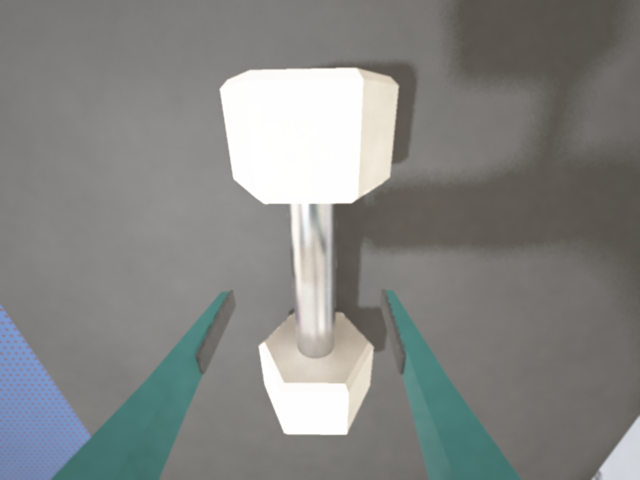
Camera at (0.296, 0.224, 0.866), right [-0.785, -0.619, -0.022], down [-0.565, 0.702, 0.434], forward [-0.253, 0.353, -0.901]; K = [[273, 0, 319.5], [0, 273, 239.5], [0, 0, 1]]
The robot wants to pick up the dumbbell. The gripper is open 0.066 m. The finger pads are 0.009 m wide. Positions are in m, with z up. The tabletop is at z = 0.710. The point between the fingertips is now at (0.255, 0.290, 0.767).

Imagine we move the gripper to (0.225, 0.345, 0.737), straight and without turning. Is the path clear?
No

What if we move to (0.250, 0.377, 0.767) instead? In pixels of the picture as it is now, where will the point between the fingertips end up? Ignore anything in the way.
(221, 398)

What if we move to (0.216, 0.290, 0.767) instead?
(371, 338)

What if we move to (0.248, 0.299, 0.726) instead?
(312, 270)

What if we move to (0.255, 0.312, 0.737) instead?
(287, 289)
